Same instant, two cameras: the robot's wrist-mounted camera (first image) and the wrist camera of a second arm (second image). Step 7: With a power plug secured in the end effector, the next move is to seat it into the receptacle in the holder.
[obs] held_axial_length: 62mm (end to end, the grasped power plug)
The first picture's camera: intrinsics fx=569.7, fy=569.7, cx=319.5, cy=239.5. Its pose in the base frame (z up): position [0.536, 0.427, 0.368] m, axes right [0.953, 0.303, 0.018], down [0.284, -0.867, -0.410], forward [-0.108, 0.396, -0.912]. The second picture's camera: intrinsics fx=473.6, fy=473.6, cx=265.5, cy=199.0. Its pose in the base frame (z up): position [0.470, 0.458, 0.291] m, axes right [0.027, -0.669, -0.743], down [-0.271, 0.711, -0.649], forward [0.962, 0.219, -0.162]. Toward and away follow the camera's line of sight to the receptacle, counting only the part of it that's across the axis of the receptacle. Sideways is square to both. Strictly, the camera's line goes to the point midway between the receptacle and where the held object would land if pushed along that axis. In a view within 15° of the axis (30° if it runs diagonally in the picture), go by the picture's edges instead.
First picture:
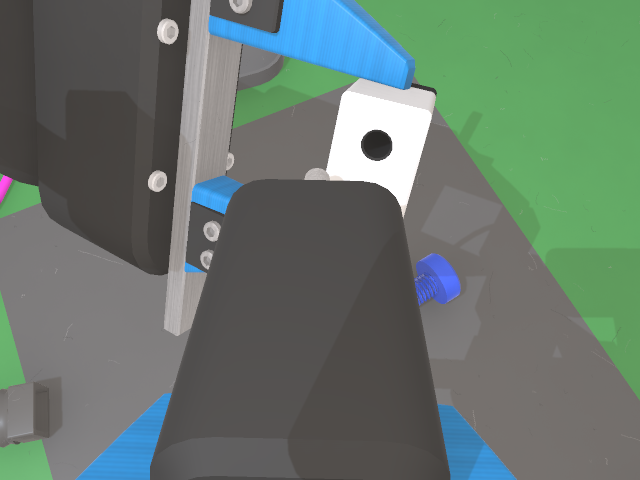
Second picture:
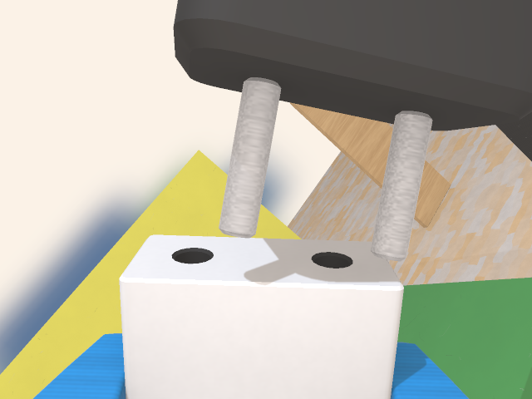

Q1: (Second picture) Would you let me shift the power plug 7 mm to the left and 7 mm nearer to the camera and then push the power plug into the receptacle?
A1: No. That move goes the wrong way. Tilt the power plug's tail end 7 degrees to the left and 14 degrees nearer to the camera, pivoting on its leading end. Turn it 9 degrees clockwise, as seen from its tail end. Move the power plug 7 mm to the left and 7 mm further from the camera. Then slide it straight in.
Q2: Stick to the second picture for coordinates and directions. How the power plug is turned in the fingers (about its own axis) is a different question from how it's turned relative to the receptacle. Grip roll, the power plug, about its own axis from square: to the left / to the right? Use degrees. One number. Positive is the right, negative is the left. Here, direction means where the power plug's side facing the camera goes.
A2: 2
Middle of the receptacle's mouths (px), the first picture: (364, 194)
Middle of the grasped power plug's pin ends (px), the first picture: (316, 223)
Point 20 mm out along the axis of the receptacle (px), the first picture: (344, 237)
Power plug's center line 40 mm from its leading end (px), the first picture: (308, 398)
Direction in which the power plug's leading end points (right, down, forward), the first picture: [0.02, -0.57, 0.82]
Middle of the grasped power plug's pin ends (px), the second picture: (314, 246)
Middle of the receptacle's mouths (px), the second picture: (262, 257)
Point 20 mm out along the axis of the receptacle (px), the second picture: (267, 108)
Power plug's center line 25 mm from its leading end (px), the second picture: (352, 38)
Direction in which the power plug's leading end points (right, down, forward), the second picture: [-0.17, 0.98, 0.04]
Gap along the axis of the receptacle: 5 mm
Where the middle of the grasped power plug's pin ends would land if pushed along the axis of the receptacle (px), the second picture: (312, 281)
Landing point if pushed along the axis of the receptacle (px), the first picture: (322, 214)
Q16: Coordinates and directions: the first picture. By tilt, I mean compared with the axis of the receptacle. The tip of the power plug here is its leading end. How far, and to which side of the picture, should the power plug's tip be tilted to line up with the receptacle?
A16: 15° to the right
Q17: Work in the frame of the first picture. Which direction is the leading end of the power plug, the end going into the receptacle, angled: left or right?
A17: left
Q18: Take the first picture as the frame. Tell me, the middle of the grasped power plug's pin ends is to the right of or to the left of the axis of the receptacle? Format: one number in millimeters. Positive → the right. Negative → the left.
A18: -5
